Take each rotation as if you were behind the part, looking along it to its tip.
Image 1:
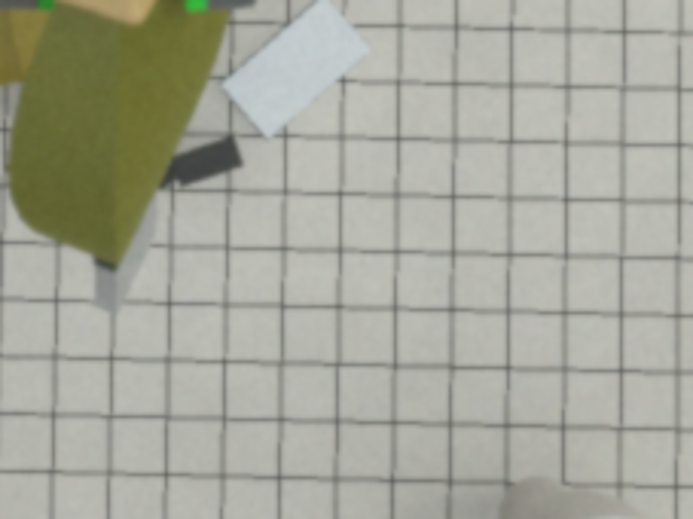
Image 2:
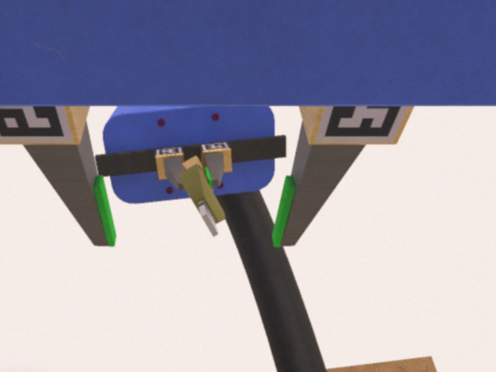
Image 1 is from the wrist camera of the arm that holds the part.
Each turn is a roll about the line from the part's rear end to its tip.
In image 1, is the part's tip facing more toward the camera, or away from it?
away
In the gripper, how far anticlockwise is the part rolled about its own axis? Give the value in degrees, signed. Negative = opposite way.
-23.7
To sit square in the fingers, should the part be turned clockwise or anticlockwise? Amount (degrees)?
23.7° anticlockwise
